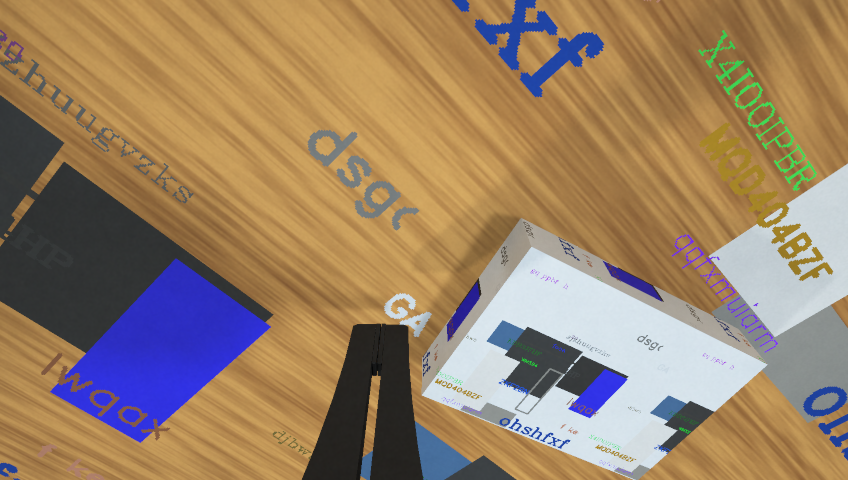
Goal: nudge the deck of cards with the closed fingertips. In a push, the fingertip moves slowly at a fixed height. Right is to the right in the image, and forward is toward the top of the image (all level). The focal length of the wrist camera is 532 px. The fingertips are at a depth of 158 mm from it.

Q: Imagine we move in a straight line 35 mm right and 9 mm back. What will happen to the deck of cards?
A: It slides along with almost no turn.

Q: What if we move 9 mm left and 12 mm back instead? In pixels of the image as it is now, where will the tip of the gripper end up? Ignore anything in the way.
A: (354, 360)

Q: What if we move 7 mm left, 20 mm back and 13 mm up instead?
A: (357, 411)

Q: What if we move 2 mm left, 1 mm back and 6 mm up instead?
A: (374, 345)
